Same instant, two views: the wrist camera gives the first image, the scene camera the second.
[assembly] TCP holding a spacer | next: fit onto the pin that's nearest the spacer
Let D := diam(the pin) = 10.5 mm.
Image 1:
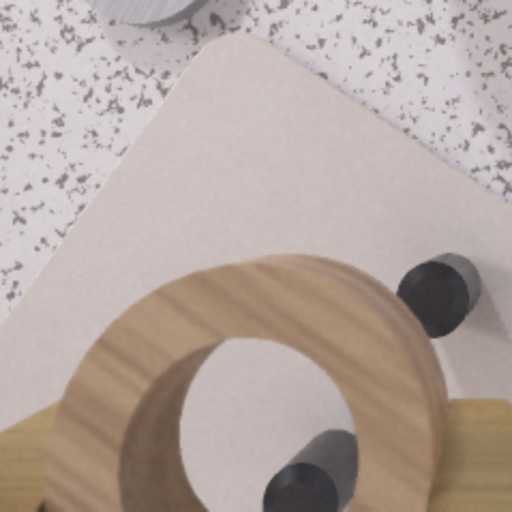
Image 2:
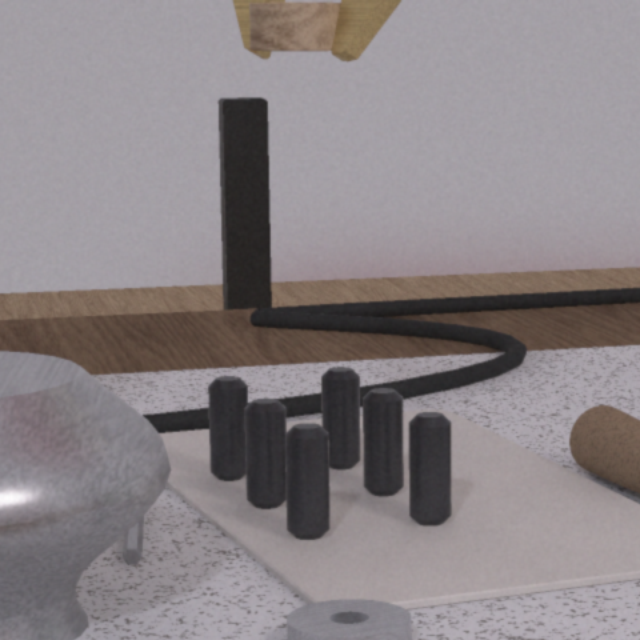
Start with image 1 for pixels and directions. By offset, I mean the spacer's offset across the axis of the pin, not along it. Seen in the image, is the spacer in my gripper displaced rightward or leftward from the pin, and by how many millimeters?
Rightward, 0.8 mm
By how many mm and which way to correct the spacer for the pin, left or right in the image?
0.8 mm left
